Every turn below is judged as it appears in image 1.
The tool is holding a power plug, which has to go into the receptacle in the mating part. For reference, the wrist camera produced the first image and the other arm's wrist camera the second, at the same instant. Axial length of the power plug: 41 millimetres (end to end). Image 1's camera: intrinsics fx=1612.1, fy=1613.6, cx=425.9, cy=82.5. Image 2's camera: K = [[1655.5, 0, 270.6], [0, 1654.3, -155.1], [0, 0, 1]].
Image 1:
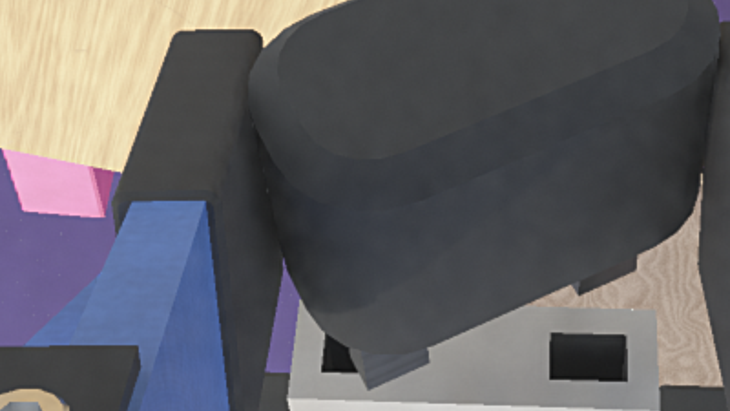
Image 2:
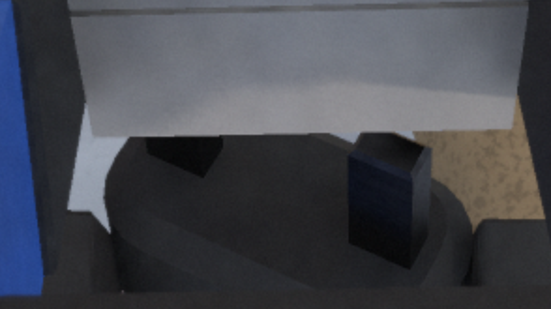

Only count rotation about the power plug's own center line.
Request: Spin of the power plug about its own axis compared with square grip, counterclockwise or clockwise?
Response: Counterclockwise
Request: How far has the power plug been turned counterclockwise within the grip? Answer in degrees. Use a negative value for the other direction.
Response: 26
